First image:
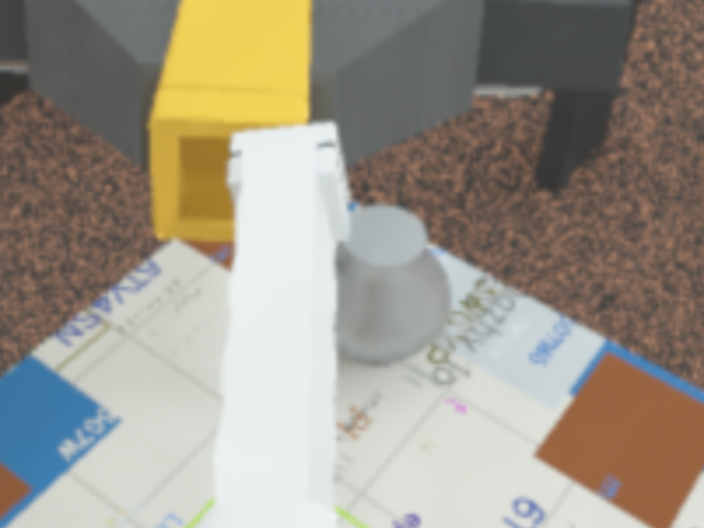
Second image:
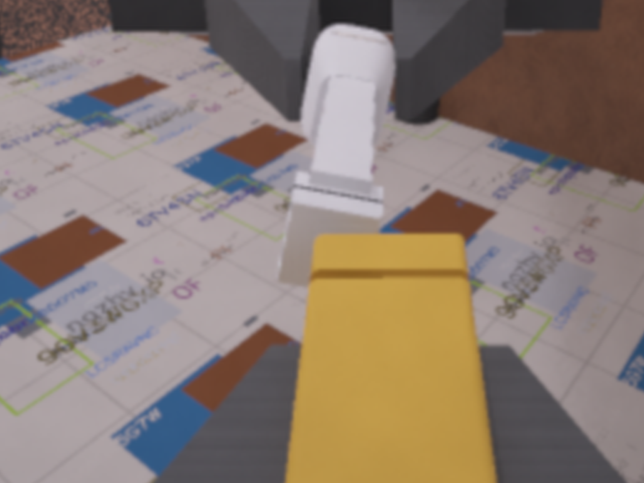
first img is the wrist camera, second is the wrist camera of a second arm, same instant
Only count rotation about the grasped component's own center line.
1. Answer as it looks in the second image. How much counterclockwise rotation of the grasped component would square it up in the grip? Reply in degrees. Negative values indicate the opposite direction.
+12
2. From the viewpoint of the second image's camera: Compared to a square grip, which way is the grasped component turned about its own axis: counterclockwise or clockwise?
clockwise
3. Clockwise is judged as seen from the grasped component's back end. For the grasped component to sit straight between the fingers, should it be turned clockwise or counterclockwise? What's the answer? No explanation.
clockwise
